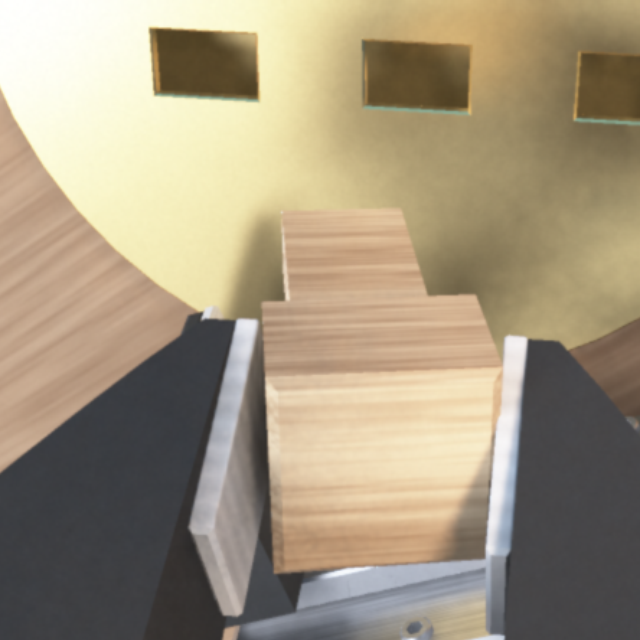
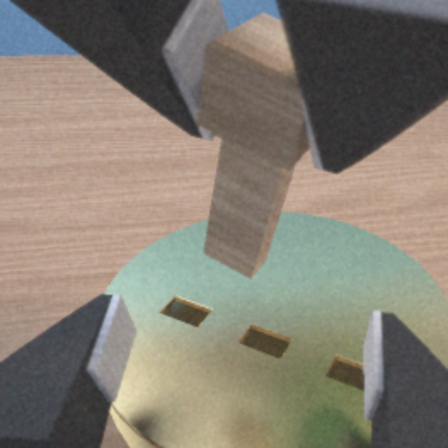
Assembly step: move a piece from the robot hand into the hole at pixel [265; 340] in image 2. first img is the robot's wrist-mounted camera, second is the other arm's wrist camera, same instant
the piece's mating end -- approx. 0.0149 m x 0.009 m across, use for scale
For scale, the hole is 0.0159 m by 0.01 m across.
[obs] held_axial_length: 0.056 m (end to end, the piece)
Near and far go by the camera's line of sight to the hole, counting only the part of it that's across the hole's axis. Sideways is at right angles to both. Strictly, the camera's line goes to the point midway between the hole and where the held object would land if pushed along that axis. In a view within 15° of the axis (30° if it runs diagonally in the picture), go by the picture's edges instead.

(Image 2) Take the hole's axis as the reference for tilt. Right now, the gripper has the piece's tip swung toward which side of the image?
Left

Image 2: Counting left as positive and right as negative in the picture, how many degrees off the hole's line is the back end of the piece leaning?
-11°

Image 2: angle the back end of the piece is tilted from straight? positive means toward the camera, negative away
+8°

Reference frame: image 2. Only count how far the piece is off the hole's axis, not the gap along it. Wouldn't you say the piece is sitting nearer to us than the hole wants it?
Yes

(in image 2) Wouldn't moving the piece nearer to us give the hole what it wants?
No

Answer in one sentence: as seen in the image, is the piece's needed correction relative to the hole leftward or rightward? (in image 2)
Its needed correction is rightward.

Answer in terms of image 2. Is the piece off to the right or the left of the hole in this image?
The left
